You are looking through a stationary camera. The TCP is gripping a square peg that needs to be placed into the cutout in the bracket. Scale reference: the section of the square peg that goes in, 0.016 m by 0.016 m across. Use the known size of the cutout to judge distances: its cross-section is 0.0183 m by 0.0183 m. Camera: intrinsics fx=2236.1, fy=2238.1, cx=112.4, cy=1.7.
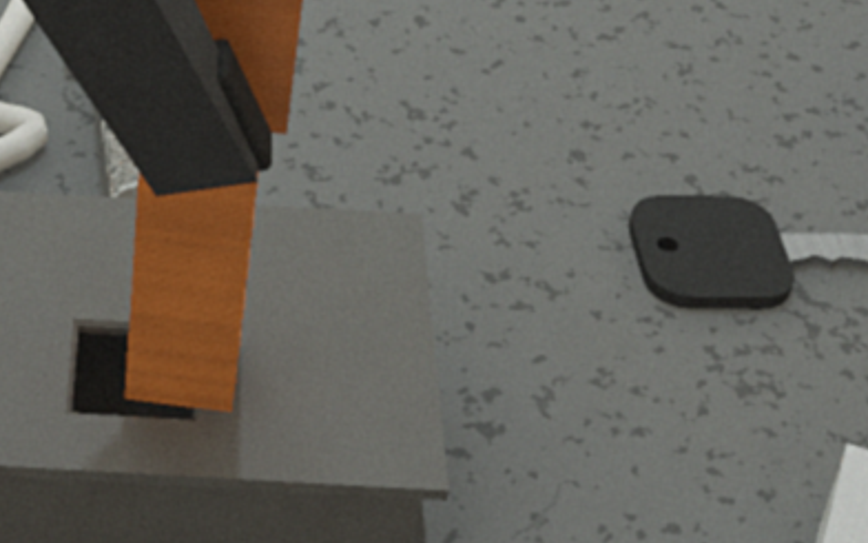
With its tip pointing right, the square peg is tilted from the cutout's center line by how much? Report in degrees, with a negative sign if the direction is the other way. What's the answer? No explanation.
0
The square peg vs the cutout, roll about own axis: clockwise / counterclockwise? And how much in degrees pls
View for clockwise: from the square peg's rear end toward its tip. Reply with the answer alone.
clockwise, 5°
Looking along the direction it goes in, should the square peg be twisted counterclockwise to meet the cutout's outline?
Yes.
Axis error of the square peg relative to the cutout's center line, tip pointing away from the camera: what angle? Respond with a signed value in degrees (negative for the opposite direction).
5
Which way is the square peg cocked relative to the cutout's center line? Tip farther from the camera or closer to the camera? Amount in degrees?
farther, 5°
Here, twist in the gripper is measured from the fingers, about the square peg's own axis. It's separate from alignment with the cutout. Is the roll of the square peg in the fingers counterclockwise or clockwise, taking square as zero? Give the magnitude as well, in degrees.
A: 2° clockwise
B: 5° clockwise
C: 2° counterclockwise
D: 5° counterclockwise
B
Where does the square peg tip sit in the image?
(184, 363)
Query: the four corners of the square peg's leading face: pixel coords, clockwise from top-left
(139, 316), (241, 329), (231, 412), (125, 398)
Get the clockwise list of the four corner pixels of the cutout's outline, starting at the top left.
(78, 322), (195, 328), (193, 416), (71, 409)
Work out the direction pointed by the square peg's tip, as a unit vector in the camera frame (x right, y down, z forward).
[-0.03, 0.74, 0.67]
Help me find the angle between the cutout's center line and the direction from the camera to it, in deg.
44°
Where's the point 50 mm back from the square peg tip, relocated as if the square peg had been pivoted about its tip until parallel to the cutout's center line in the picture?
(202, 110)
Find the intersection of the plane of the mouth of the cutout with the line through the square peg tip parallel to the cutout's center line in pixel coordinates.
(183, 369)
